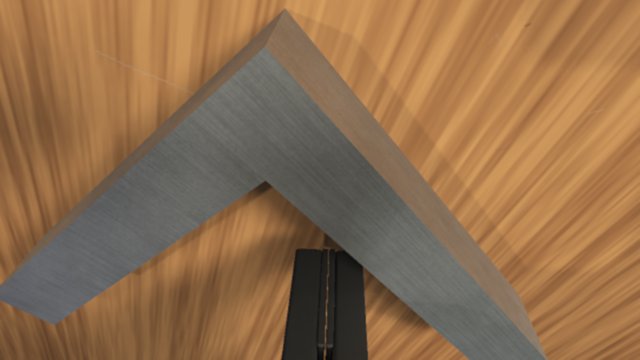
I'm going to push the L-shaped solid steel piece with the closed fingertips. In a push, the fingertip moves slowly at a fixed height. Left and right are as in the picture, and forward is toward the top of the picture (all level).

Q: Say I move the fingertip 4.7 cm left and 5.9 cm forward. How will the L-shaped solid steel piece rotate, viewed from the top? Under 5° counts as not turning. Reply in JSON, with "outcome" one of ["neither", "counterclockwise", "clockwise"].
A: {"outcome": "neither"}

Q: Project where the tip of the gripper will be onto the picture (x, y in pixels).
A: [137, 91]
